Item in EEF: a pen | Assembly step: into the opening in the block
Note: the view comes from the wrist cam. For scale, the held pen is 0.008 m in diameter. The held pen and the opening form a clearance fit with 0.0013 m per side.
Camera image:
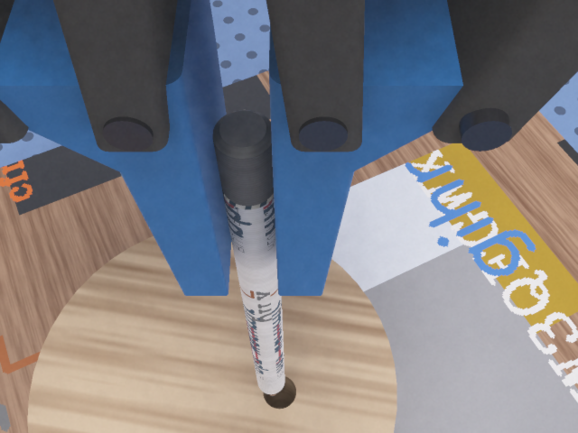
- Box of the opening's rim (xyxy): [263, 375, 296, 408]
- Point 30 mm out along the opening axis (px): [278, 363]
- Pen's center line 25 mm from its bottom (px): [270, 372]
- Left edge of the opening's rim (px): [263, 391]
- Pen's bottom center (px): [272, 395]

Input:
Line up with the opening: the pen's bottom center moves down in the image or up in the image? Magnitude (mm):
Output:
2 mm up

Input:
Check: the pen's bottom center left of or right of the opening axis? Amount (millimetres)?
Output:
2 mm left

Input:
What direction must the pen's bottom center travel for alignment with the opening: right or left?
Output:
Right

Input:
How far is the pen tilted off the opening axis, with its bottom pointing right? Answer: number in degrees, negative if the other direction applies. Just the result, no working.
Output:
0
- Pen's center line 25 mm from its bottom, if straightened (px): [270, 372]
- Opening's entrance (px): [279, 391]
